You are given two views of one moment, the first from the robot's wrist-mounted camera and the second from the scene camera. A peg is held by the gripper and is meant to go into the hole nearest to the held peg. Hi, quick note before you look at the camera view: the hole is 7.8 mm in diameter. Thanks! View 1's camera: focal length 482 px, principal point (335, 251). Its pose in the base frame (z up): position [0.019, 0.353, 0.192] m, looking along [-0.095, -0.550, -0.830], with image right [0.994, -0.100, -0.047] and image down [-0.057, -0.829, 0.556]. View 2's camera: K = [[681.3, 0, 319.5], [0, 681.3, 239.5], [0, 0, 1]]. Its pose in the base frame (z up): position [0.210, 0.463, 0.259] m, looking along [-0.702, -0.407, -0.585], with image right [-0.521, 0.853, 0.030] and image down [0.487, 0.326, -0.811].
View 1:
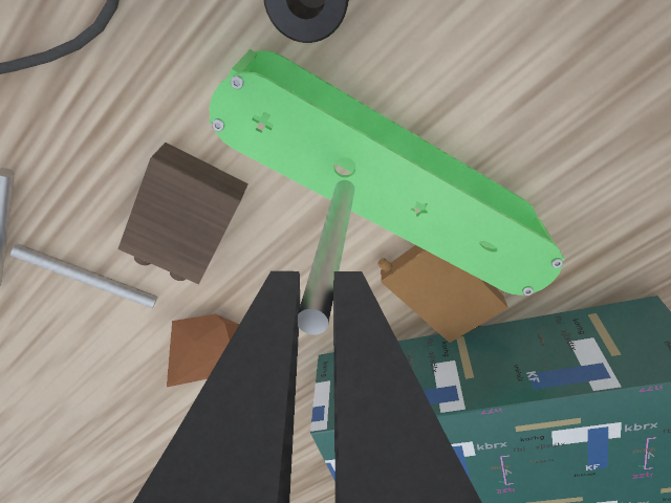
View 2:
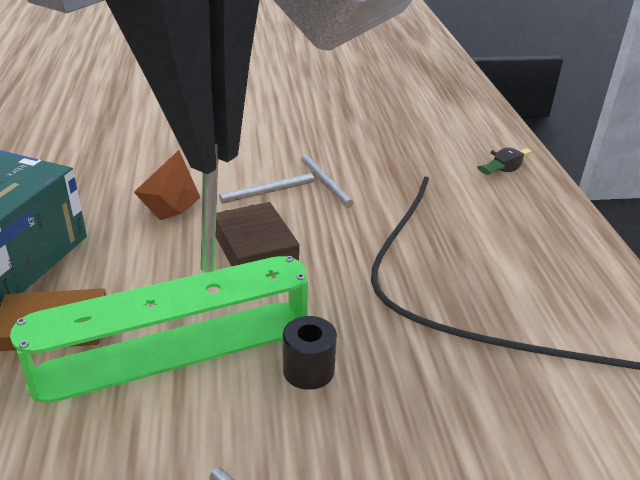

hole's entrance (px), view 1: (344, 167)
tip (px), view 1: (344, 189)
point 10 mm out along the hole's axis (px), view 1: (344, 179)
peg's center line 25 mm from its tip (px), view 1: (336, 223)
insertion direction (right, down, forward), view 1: [0.05, -0.56, 0.83]
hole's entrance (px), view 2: (213, 288)
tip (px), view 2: (207, 268)
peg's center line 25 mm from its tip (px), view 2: (208, 226)
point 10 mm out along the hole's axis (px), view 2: (211, 273)
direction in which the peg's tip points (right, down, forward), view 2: [-0.12, 0.82, 0.57]
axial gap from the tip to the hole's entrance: 12 mm
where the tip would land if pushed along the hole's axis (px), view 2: (209, 286)
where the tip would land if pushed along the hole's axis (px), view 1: (345, 174)

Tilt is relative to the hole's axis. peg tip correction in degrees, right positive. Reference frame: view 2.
5

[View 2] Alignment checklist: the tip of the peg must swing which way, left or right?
right

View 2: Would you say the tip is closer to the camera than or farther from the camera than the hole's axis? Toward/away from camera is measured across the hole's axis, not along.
farther

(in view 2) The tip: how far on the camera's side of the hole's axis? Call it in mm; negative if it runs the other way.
-2
